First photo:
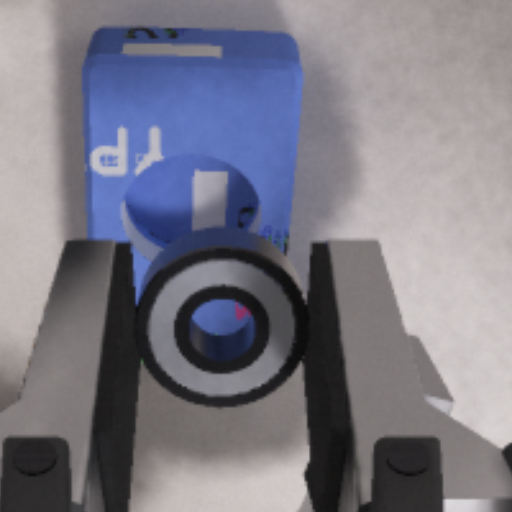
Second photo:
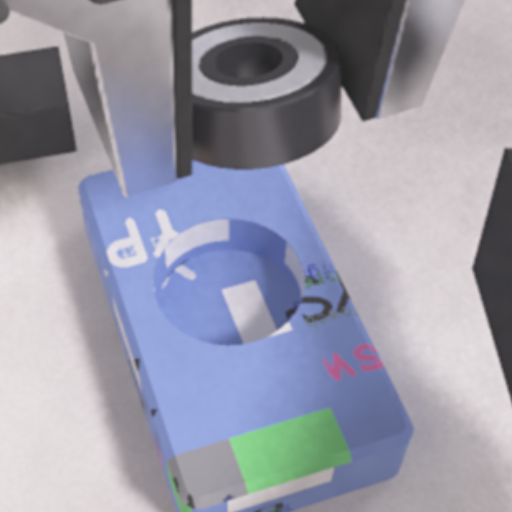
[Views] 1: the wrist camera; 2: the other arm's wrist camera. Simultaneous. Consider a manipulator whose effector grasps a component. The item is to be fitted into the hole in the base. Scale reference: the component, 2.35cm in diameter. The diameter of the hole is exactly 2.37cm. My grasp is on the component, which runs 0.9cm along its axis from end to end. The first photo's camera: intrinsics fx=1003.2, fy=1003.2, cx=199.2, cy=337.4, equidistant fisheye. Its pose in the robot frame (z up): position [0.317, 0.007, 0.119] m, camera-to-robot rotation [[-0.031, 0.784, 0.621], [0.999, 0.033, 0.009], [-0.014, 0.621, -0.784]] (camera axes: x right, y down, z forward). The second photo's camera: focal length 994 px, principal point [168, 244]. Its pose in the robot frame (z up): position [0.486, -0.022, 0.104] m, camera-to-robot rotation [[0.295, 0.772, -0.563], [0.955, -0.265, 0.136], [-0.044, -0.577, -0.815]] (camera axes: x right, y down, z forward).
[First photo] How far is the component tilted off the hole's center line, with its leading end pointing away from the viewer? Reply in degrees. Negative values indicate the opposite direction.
15

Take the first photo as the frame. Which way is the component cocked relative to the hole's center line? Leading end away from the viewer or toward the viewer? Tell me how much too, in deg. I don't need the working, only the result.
15° away

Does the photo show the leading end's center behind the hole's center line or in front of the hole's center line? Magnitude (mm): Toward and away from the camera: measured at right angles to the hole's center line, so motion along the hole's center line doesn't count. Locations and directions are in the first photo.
4 mm in front

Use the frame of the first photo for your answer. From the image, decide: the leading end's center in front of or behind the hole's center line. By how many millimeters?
4 mm in front
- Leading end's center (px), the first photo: [221, 306]
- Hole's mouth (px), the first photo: [191, 215]
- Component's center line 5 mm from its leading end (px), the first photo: [221, 319]
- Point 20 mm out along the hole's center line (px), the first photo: [188, 284]
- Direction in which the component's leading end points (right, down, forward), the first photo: [0.01, -0.39, 0.92]
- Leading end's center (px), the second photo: [252, 118]
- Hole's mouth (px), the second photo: [228, 279]
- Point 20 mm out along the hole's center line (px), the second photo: [229, 200]
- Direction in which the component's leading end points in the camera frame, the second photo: [0.12, 0.76, 0.64]
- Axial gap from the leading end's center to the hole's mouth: 31 mm
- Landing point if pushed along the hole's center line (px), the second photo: [248, 250]
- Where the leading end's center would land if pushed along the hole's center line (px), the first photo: [220, 195]

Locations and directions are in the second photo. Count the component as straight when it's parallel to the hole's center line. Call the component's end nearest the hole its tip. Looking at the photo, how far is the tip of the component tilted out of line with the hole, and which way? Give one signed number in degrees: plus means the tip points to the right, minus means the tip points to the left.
5°

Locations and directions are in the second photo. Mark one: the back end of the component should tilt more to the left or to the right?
right
